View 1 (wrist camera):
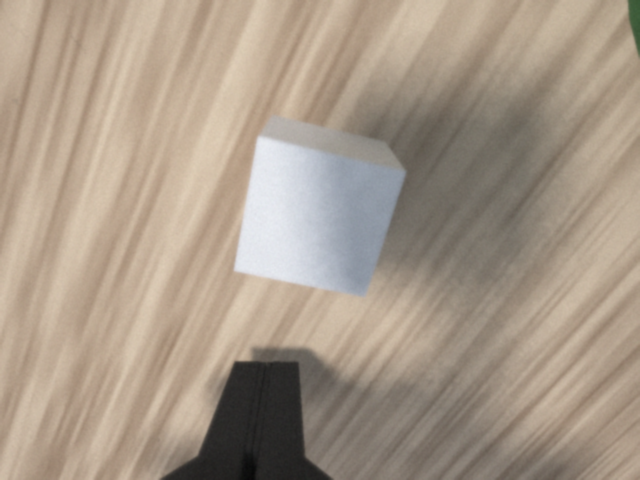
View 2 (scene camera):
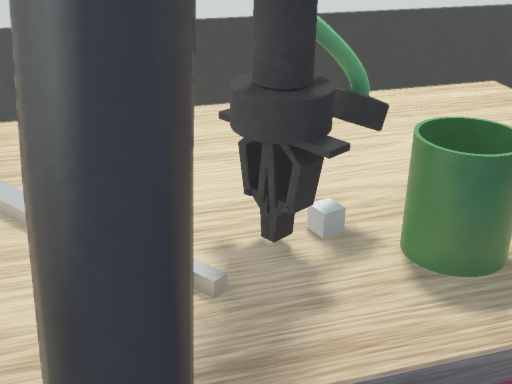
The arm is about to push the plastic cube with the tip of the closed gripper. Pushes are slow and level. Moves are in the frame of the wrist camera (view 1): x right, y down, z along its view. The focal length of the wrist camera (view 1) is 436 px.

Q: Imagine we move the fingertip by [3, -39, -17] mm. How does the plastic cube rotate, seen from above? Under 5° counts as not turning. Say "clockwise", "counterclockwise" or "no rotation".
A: clockwise

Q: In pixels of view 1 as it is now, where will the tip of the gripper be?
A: [270, 223]

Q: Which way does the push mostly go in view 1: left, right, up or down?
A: up
